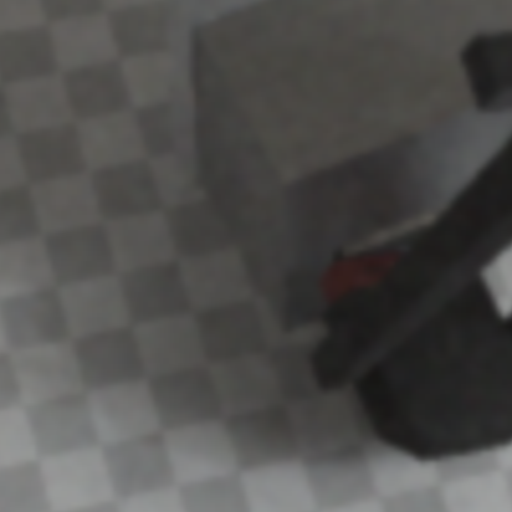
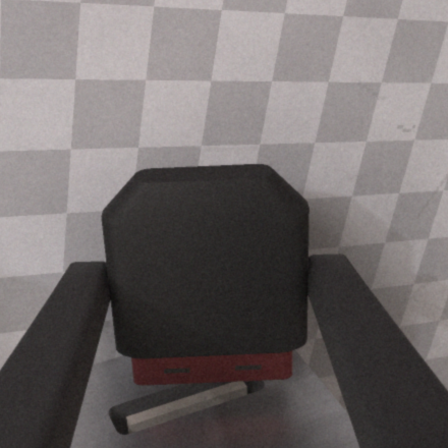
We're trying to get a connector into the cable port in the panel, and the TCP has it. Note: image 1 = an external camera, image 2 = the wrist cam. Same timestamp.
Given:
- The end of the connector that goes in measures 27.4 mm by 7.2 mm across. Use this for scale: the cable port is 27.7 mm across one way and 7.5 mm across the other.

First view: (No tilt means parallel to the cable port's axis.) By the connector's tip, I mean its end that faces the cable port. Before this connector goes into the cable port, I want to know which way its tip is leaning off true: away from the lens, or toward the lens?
Toward the lens
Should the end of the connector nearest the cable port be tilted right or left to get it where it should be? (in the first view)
left
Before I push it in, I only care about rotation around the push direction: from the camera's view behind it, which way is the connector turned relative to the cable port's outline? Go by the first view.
Clockwise
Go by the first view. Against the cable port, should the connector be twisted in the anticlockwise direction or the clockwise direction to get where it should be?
anticlockwise
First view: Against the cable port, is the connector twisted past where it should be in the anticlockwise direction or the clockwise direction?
clockwise
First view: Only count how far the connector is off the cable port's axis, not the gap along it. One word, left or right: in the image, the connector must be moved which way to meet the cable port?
right
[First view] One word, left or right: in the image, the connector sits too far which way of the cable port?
left
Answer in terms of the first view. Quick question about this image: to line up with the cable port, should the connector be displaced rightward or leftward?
It should be displaced rightward.
